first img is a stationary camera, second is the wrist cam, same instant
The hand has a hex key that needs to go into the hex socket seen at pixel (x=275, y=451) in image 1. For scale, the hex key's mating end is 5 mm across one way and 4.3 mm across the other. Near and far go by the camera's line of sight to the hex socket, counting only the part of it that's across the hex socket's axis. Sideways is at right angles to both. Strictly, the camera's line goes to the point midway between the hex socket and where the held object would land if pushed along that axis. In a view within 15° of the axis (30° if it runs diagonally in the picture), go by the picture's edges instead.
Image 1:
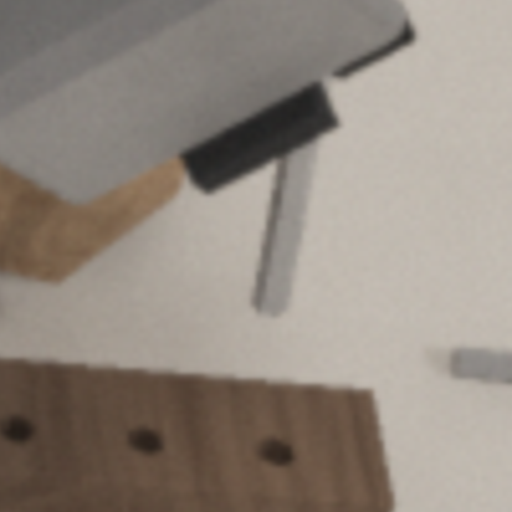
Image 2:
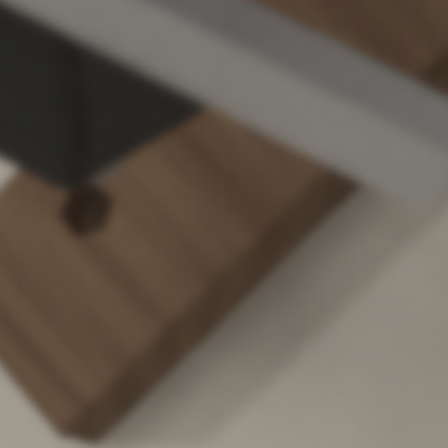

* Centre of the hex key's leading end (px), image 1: (269, 308)
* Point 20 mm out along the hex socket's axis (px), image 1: (318, 362)
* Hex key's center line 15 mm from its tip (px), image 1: (285, 222)
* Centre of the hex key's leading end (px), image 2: (98, 154)
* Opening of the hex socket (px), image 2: (86, 209)
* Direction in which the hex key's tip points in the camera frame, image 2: [0.09, 0.16, 0.98]
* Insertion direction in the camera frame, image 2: [0.31, 0.22, 0.93]
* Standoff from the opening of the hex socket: 23.1 mm
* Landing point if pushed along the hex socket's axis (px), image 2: (184, 206)
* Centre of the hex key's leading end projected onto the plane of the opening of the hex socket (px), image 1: (221, 412)
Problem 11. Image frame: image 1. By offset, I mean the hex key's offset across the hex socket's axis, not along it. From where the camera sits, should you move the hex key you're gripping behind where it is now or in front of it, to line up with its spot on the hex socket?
In front
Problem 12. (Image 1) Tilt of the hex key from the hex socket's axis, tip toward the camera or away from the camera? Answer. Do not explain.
Toward
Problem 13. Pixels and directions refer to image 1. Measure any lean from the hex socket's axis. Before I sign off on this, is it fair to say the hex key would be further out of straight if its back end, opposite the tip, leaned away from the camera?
Yes
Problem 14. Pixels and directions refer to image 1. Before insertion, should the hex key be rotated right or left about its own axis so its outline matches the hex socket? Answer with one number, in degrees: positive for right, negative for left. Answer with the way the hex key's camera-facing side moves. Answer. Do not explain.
-19
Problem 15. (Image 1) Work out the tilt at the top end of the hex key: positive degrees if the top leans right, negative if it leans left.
-11°
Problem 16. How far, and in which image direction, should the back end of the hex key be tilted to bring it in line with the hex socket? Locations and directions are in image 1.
11° to the right
